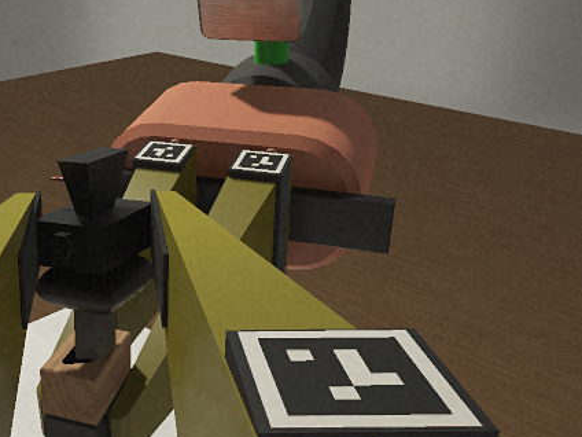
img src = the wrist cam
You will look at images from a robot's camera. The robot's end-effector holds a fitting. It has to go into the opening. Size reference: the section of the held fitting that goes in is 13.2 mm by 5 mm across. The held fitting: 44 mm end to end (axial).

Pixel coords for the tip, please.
[98, 350]
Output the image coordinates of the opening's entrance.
[86, 348]
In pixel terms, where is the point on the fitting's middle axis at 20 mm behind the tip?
[96, 265]
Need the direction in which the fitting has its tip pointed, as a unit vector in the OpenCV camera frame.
[0.02, 0.96, 0.28]
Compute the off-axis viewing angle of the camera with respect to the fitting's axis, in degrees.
66
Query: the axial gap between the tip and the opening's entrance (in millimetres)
1
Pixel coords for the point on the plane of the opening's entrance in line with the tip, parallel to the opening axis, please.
[99, 354]
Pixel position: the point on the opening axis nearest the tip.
[86, 345]
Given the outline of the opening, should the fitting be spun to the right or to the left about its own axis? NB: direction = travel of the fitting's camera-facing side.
Right
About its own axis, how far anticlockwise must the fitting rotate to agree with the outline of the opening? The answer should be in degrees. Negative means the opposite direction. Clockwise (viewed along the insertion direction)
5
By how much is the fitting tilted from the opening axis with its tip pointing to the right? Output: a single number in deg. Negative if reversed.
-1
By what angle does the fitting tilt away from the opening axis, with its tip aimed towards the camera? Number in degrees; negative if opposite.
8
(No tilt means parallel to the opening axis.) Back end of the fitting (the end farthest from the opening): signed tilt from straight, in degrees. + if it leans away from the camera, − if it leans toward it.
8°
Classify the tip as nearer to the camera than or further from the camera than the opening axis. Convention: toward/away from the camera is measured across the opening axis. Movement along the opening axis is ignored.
Nearer
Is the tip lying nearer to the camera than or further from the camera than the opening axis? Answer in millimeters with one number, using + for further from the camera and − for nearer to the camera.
-2
